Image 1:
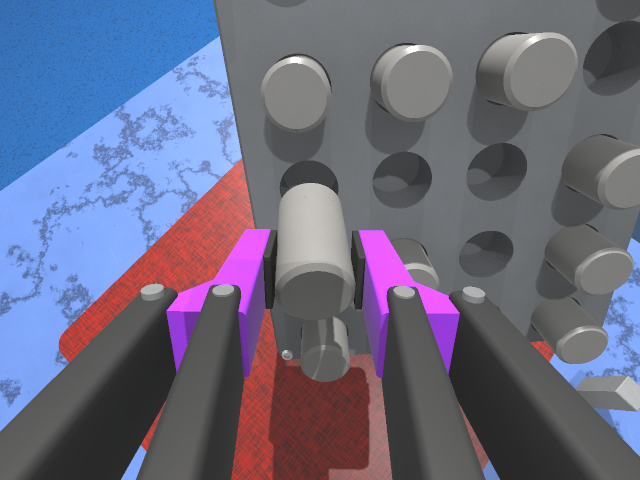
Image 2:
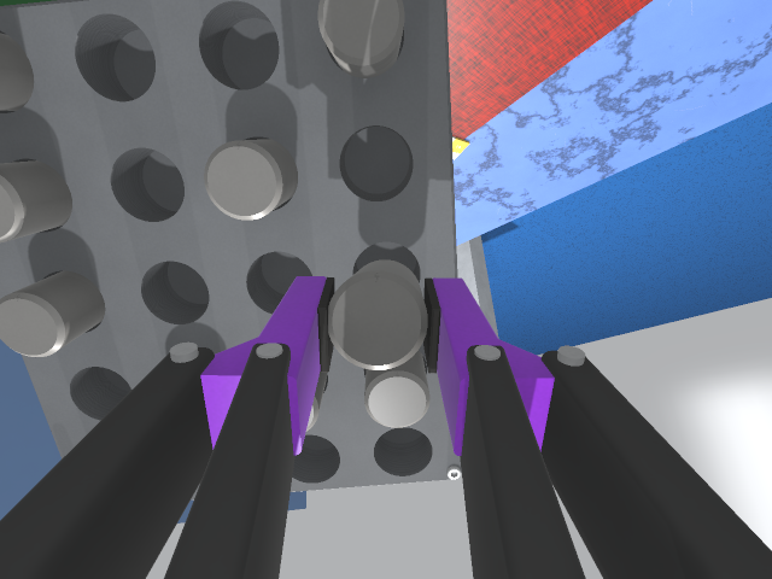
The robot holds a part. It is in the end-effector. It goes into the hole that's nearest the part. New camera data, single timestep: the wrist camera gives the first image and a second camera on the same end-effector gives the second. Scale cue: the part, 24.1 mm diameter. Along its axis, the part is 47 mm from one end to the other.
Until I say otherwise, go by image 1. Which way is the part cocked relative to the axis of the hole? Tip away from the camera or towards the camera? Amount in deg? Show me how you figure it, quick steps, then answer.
Tip at x=310, y=207
30 mm back along its center line: x=313, y=259
If it were straight, that would be at x=308, y=243
The difference has a component of 16.5 px away from the camera
At about 2.72 px/mm, that's 16.5 / 2.72 = 6.1 mm
Its tail end leans asin(6.1 / 30) = 12° that way, so its tip points towards the camera
Answer: 12° towards
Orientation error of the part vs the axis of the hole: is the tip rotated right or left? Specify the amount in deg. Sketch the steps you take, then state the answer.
Tip at x=310, y=207
30 mm back along its center line: x=313, y=259
If it were straight, that would be at x=308, y=243
The difference has a component of 5.5 px right
At about 3.1 px/mm, that's 5.5 / 3.1 = 1.8 mm
Its tail end leans asin(1.8 / 30) = 3° that way, so its tip points left
Answer: 3° left
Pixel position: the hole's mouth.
x=309, y=189
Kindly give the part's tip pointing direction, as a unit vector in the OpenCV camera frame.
[-0.06, -0.62, 0.78]
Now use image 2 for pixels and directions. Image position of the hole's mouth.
x=386, y=275
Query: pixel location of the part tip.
x=385, y=295
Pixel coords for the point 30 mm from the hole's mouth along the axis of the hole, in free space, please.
x=387, y=302
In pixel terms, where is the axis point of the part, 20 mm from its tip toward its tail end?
x=382, y=304
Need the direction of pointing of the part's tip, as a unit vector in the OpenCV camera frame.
[0.04, -0.12, 0.99]
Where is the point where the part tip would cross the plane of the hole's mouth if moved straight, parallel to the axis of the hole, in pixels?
x=384, y=275
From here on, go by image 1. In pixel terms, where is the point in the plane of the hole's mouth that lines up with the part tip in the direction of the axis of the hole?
x=310, y=188
